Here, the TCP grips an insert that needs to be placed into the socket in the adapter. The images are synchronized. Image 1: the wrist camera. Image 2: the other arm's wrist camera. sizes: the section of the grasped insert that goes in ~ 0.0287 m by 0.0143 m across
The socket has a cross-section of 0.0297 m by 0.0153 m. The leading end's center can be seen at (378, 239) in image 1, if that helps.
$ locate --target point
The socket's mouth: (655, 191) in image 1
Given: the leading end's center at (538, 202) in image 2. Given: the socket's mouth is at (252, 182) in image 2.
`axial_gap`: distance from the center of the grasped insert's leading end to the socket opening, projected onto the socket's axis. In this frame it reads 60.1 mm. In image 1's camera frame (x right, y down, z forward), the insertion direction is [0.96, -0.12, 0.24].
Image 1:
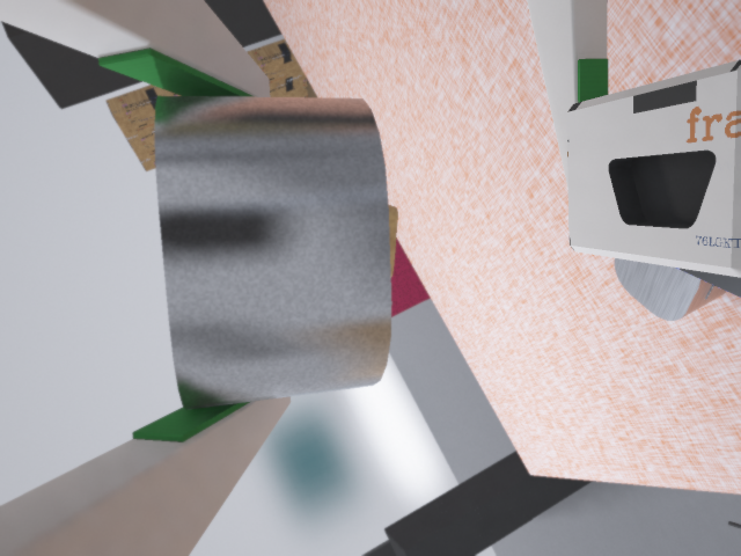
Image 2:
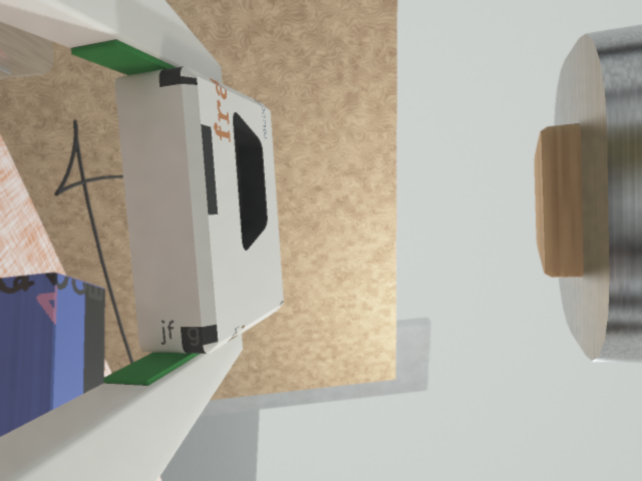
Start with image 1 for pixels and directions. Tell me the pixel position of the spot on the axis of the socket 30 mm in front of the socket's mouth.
(531, 203)

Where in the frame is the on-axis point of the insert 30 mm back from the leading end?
(226, 248)

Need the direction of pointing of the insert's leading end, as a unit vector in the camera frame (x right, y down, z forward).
[0.96, -0.07, 0.25]

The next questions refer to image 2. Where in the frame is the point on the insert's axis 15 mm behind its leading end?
(624, 197)

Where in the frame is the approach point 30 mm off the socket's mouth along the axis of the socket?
(384, 172)

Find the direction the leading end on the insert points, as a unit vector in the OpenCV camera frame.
[-0.94, 0.04, 0.33]

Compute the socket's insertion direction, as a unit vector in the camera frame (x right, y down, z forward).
[-0.96, 0.04, 0.28]

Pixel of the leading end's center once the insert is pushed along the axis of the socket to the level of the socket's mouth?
(263, 218)

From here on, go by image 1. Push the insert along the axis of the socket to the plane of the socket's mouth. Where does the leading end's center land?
(627, 212)

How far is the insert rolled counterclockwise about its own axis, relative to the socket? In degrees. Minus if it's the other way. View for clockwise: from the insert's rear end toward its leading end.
+1

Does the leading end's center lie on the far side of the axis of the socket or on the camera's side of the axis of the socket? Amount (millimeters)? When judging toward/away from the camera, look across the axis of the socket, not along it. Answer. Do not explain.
far side, 9 mm

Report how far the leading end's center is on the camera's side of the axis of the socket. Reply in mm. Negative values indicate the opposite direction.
-9

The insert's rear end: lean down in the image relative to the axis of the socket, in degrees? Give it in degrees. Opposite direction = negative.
-3

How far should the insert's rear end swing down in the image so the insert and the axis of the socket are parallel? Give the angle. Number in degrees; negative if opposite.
+3

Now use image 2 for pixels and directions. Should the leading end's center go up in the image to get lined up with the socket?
yes

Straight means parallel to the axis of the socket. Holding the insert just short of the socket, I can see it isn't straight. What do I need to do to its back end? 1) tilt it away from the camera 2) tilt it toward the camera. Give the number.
1

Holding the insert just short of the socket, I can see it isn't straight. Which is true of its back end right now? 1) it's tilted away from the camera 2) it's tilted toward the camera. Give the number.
2
